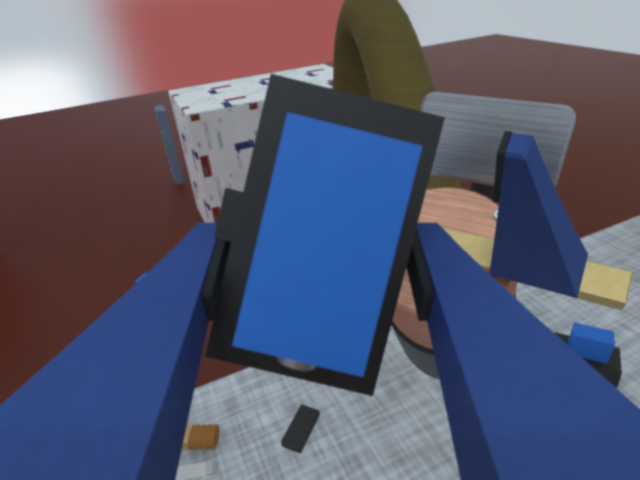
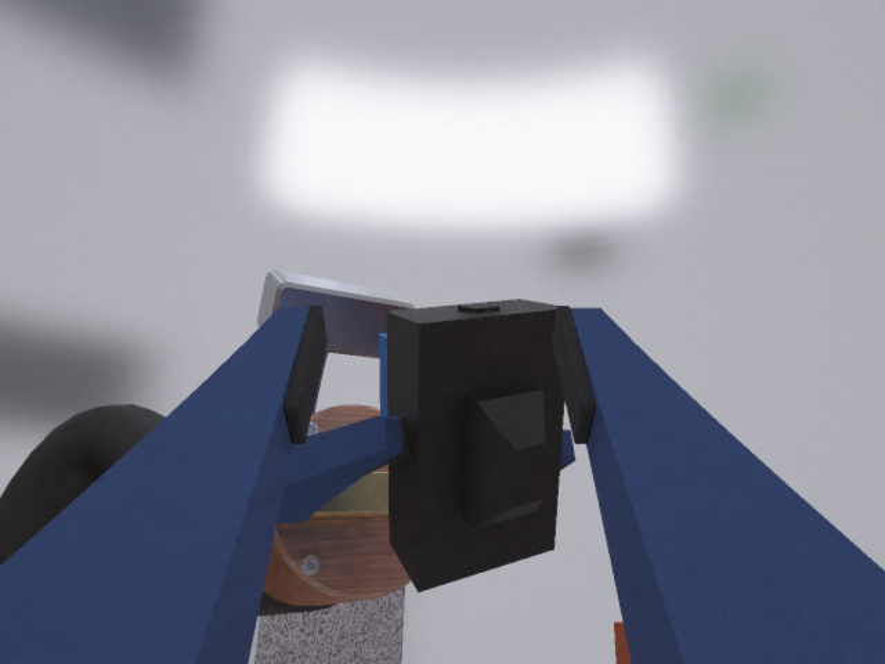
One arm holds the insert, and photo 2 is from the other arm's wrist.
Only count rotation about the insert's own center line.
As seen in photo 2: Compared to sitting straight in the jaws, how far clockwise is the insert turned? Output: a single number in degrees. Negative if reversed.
-14

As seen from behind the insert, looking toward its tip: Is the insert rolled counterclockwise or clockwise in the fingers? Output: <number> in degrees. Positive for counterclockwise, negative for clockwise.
-14

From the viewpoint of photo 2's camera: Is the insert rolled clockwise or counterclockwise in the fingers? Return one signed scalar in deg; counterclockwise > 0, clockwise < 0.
14
